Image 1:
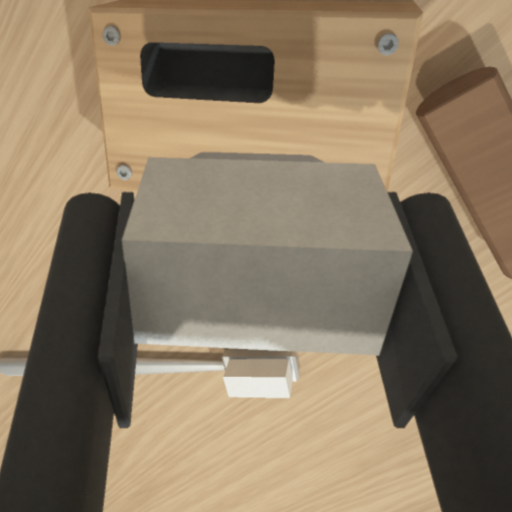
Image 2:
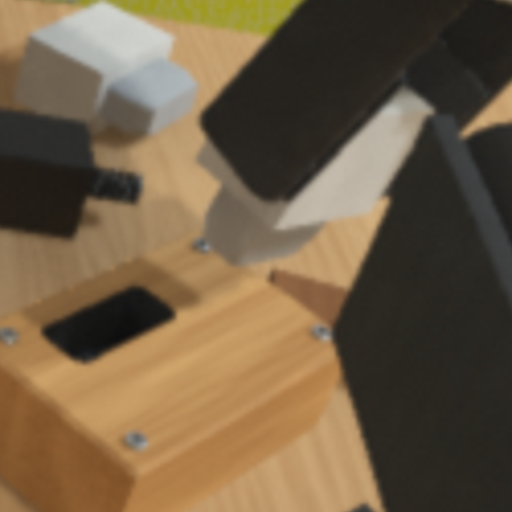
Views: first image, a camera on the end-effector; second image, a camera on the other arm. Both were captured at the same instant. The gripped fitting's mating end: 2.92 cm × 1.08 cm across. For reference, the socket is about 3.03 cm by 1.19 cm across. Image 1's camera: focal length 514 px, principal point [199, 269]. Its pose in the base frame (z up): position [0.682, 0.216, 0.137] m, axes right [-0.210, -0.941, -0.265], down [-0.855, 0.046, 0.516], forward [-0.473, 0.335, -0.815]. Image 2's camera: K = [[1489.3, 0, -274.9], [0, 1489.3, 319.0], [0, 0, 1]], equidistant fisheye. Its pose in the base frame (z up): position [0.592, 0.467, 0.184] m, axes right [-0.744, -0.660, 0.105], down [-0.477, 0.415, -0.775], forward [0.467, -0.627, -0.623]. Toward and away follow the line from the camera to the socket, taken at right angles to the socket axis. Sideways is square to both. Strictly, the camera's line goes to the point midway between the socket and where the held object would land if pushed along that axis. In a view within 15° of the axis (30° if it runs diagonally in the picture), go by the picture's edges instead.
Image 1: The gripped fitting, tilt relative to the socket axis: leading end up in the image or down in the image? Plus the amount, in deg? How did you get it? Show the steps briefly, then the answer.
Leading end at [254, 174]
30 mm back along its center line: [258, 271]
If it were straight, that would be at [218, 249]
The difference has a component of 19.5 px down in the image
At about 5.81 px/mm, that's 19.5 / 5.81 = 3.4 mm
Its back end leans asin(3.4 / 30) = 7° that way, so its leading end points up in the image
So: Up, 7°
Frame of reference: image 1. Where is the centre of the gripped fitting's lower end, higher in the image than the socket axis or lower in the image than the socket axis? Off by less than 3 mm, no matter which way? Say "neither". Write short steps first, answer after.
Leading end at [254, 174], socket at [205, 72]
Gap along the axis ≈ 21.6 mm
Pushed straight in, it lands at [271, 139]
Its miss has a component of 61.6 px down in the image
Scale that way ≈ 4.53 px/mm
Offset = 61.6 / 4.53 = 13.6 mm
So: Lower
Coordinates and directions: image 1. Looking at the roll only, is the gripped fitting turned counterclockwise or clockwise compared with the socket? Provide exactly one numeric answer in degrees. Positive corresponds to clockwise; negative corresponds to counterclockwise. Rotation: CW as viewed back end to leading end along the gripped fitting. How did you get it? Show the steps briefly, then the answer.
Across its leading end, its midline runs from [193, 172] to [316, 176]
Matched to the socket, that would run from [193, 173] to [316, 174]
So it's rolled about 2° clockwise
So: 2
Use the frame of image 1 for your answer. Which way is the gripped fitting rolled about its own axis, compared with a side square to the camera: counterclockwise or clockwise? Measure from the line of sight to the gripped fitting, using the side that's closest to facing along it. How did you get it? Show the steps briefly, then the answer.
Across its leading end, its midline runs from [193, 172] to [316, 176]
Square to the camera, that would run from [194, 177] to [317, 170]
So it's rolled about 6° clockwise
So: Clockwise
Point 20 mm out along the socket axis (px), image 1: [178, 94]
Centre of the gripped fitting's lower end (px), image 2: [249, 246]
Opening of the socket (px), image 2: [110, 323]
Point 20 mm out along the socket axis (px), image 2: [139, 236]
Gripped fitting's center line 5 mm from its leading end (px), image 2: [263, 224]
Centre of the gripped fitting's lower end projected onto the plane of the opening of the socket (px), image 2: [214, 338]
